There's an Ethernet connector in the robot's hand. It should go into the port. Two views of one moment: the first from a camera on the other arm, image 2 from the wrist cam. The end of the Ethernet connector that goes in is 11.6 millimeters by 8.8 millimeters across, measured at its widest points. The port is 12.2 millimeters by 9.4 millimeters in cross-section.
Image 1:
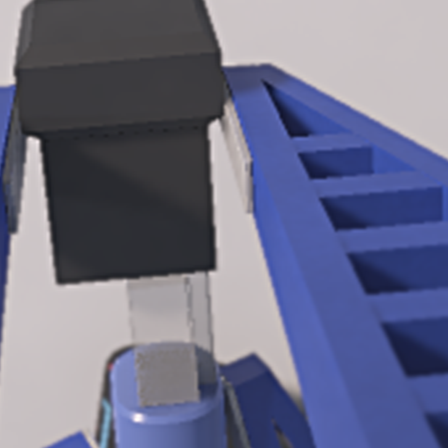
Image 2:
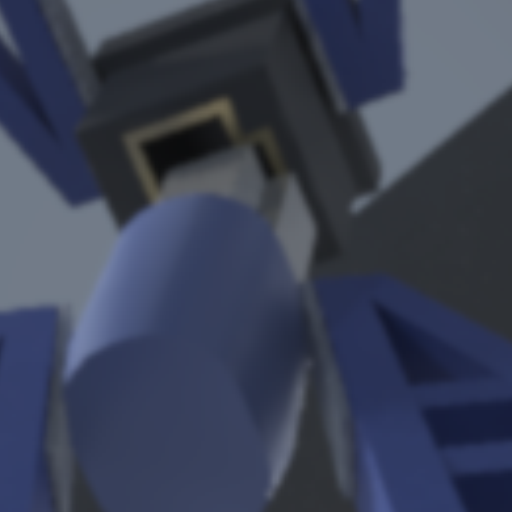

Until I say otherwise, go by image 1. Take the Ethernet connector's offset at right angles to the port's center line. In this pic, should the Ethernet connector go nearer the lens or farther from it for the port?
Nearer
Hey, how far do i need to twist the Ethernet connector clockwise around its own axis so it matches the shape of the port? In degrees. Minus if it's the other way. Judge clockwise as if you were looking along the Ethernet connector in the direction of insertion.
0.0
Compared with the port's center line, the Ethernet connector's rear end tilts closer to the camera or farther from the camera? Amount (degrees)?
closer, 0.1°
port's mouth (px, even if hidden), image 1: [133, 242]
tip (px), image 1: [155, 259]
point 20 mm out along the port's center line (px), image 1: [147, 401]
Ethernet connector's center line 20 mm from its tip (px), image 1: [168, 414]
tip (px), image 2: [238, 222]
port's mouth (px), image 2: [208, 196]
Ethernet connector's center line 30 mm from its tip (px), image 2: [183, 391]
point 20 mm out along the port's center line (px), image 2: [171, 296]
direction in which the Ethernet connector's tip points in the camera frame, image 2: [0.12, -0.41, 0.90]
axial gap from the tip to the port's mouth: 3.2 mm
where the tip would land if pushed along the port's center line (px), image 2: [243, 208]
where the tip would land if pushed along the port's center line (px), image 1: [153, 232]
